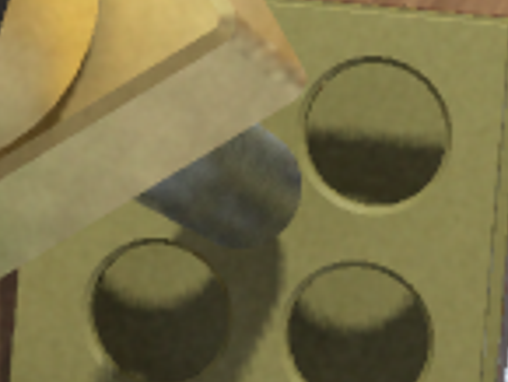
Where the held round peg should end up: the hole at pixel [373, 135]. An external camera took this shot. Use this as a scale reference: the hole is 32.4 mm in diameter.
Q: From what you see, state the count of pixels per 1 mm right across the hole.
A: 4.4

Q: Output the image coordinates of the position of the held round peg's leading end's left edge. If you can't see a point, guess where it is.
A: (182,186)

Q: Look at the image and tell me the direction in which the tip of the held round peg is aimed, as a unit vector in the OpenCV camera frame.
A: [0.28, 0.24, 0.93]

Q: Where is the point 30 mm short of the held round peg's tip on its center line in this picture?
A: (208,166)

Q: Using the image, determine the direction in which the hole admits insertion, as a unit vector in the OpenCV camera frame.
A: [0.24, 0.02, 0.97]

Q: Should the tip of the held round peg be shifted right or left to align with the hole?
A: right

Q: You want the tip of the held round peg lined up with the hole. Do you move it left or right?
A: right

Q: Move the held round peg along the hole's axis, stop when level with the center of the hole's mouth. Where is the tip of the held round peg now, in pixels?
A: (257,180)

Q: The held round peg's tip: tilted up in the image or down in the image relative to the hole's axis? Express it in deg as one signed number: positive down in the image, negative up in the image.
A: +13

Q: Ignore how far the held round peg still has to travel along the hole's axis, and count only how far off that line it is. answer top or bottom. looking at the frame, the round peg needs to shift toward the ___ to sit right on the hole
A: top

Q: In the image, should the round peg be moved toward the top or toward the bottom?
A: Top

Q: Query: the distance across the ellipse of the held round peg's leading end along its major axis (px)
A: 123 px

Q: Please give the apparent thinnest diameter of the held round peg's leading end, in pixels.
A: 117 px

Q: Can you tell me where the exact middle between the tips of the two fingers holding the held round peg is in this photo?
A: (133,120)
